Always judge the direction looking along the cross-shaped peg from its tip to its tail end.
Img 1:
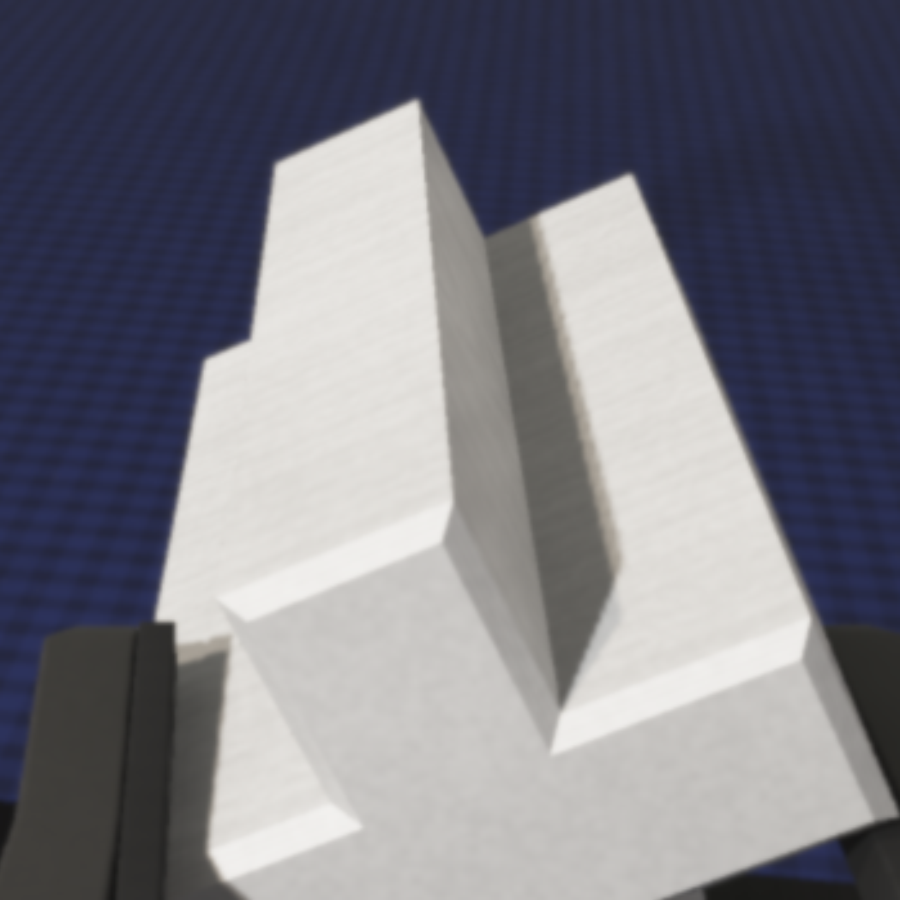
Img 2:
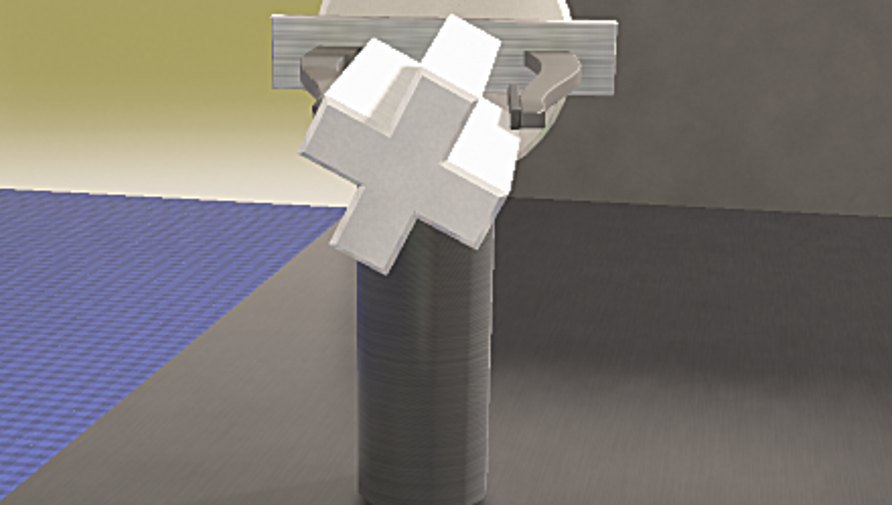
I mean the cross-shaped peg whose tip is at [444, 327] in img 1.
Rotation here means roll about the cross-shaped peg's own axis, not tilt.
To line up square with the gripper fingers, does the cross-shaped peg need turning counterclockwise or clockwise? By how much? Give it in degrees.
counterclockwise, 27 degrees

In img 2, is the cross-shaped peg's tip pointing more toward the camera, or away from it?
toward
